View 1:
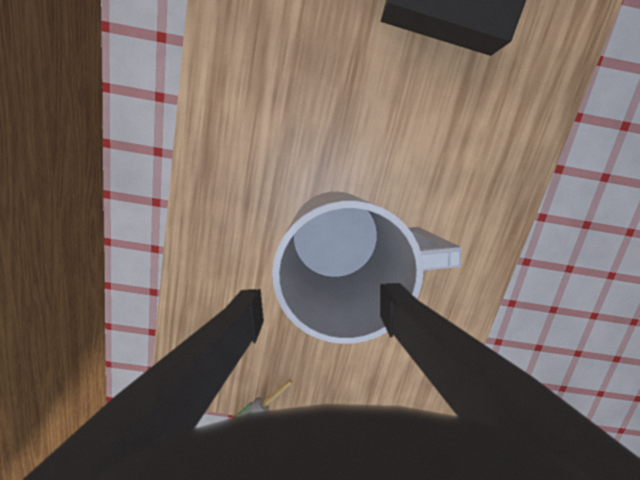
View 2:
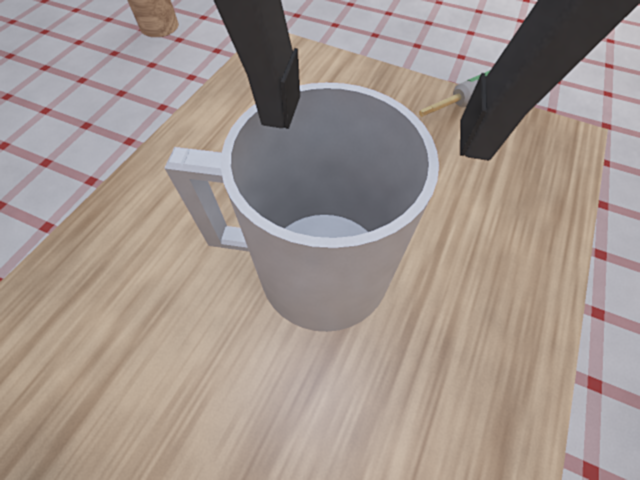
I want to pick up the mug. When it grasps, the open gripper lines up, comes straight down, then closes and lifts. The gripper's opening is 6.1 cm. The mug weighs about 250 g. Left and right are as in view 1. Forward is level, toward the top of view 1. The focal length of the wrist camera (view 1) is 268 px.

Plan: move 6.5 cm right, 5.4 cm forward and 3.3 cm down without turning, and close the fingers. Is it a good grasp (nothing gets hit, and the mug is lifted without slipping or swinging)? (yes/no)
no
